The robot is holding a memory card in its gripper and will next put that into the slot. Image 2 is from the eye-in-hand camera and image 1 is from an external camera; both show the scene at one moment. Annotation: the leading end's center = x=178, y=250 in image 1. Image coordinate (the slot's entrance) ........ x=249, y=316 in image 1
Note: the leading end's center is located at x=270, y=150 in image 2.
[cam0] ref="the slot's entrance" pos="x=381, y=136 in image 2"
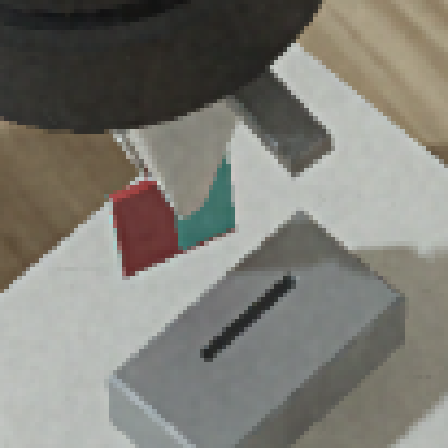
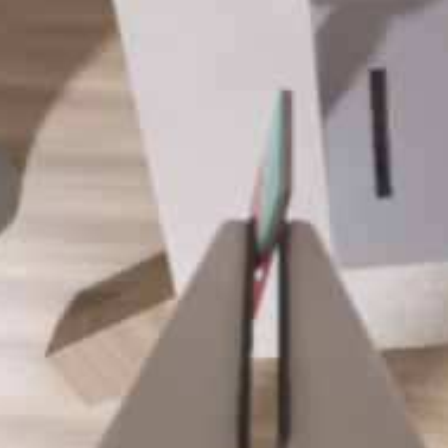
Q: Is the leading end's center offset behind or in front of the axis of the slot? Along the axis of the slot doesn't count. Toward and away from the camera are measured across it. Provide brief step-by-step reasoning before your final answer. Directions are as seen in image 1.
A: Image 1: leading end at x=178, y=250, slot at x=249, y=316
Image 2: leading end at x=270, y=150, slot at x=381, y=136
Let g be the gap along the axis, d the offset away from image 1's camera, and s the offset to the right in image 1
s ≈ -13.5 mm
In image 1 it looks 12.8 mm out along the axis: 0.47 g + 0.88 d + 0.02 s = 12.8
In image 2 it looks -2.0 mm out along the axis: 0.44 g - 0.72 d - 0.55 s = -2.0
Solving: g = 1.5 mm, d = 14.0 mm
Answer: behind

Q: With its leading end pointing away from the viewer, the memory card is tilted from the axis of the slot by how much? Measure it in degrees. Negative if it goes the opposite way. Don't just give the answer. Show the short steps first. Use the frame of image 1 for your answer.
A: If it were straight, the memory card would be seen about 29° from end-on
It's seen about 27° from end-on
Its rear end leans 29 - 27 = 2° toward the viewer, so its leading end points away from the viewer
Answer: +2

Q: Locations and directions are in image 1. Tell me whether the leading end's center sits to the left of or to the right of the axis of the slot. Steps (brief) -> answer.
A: Leading end at x=178, y=250, slot at x=249, y=316
Gap along the axis ≈ 1.5 mm
Pushed straight in, it lands at x=178, y=254
Its miss has a component of 69.8 px to the left
Scale that way ≈ 5.16 px/mm
Offset = 69.8 / 5.16 = 13.5 mm
Answer: left

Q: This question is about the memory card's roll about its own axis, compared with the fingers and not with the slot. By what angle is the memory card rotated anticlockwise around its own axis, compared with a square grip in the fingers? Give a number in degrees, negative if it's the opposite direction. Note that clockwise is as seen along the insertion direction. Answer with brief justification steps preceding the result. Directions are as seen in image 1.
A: Across its leading end, its midline runs from x=122, y=275 to x=234, y=226
Square in the fingers, that would run from x=129, y=285 to x=227, y=216
So it's rolled about 12° clockwise
Answer: -12

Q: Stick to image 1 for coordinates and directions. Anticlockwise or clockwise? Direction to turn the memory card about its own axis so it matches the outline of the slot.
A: anticlockwise

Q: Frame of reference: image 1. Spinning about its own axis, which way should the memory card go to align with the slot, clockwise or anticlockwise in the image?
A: It should go anticlockwise.
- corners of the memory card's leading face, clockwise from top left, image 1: x=120, y=271, x=231, y=222, x=236, y=230, x=124, y=279
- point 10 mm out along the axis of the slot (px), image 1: x=249, y=292
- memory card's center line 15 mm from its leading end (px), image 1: x=173, y=215
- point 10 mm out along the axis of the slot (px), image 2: x=386, y=162
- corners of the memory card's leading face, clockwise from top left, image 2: x=280, y=87, x=292, y=90, x=260, y=207, x=249, y=205
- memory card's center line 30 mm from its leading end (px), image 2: x=266, y=251
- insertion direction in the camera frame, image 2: [0.04, -0.53, 0.85]
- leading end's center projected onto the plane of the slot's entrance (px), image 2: x=270, y=146
